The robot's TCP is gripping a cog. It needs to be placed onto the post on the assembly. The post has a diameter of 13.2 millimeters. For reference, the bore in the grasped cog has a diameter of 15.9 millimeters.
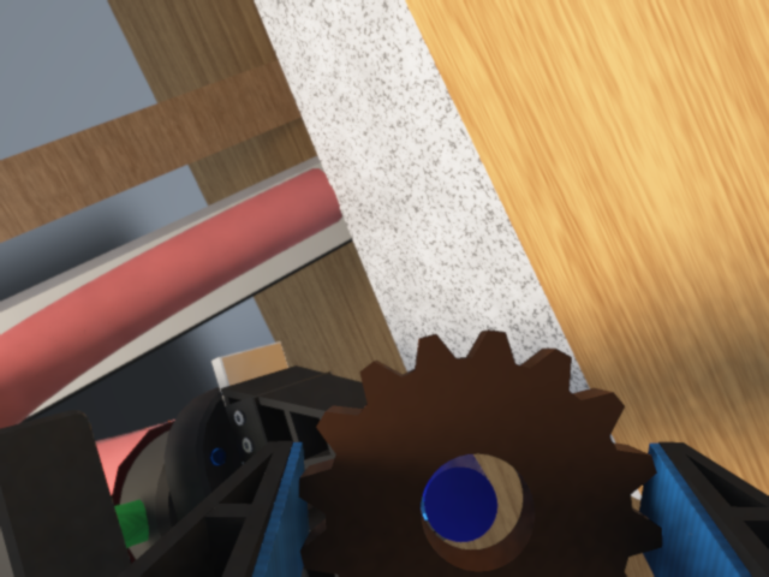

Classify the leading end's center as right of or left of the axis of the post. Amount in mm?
Right, 0.2 mm

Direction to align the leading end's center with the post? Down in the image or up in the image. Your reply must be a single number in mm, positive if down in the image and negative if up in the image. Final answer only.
5.2
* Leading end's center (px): (470, 496)
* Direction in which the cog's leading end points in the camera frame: [0.04, 0.10, 0.99]

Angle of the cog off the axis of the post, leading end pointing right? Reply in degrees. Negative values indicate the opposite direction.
0
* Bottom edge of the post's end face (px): (461, 542)
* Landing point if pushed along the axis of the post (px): (461, 474)
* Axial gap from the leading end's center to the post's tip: 15.3 mm
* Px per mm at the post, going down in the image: 5.8
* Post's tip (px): (461, 504)
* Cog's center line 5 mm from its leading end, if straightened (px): (474, 505)
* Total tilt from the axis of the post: 0°
